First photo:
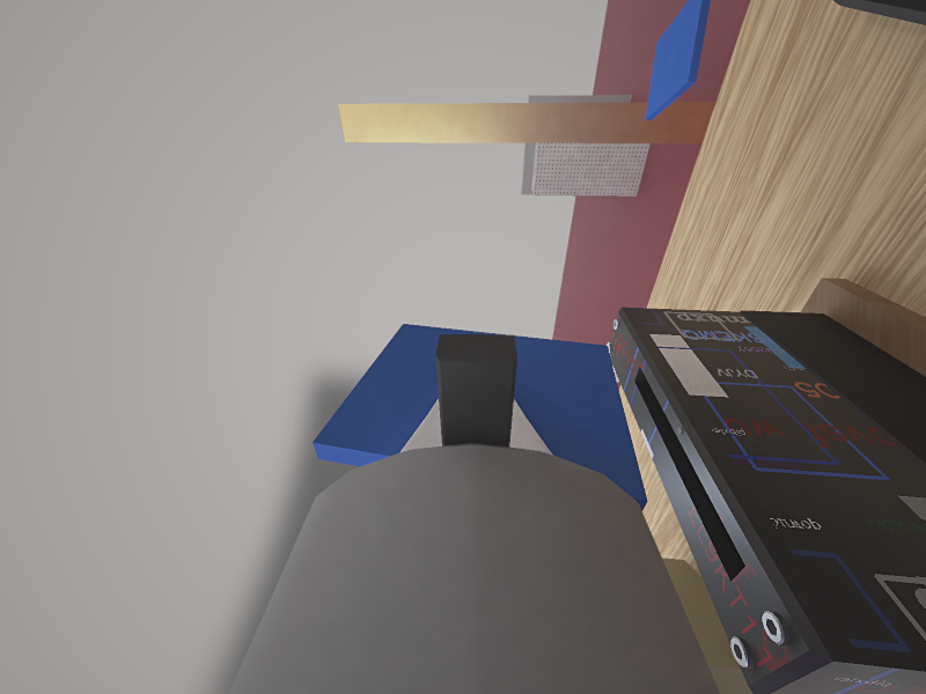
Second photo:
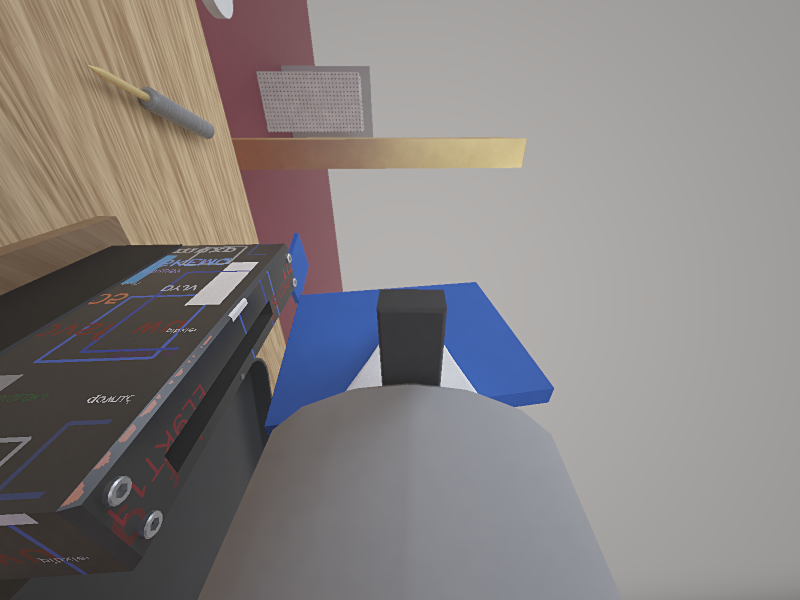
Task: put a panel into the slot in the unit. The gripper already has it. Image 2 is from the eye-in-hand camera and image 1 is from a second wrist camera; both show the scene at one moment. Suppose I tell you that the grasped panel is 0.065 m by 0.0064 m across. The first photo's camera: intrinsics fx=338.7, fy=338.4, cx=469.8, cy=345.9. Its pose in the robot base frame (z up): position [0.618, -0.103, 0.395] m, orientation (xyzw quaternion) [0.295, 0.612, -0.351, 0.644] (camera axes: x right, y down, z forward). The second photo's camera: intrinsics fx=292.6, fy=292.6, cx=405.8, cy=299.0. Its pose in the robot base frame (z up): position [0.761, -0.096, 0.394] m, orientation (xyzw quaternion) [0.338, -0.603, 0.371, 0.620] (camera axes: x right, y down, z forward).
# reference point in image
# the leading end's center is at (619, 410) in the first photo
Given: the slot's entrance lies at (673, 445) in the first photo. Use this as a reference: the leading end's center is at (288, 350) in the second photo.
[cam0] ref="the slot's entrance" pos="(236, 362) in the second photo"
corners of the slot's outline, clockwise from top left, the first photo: (639, 366), (745, 566), (730, 581), (634, 381)
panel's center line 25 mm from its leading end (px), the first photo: (536, 399)
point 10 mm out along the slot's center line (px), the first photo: (637, 443)
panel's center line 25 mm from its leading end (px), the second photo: (359, 343)
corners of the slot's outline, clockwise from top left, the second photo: (269, 300), (273, 314), (177, 473), (164, 455)
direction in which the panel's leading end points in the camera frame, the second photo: [-0.99, 0.08, -0.14]
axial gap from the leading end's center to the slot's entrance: 13 mm
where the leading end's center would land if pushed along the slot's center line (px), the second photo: (250, 351)
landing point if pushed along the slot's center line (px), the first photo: (664, 413)

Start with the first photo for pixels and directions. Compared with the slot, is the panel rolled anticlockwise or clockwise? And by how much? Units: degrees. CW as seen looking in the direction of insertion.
anticlockwise, 1 degree

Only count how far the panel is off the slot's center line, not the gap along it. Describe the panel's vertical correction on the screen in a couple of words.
Move it down

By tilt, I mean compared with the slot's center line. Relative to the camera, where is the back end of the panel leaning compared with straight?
Away from the camera

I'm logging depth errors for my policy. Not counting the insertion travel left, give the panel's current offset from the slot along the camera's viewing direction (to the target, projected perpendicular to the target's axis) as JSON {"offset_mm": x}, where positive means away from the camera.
{"offset_mm": 4}

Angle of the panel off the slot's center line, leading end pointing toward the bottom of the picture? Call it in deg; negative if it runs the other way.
5

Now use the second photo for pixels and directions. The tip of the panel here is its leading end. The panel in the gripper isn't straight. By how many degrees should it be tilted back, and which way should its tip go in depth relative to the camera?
5°, tip away from the camera
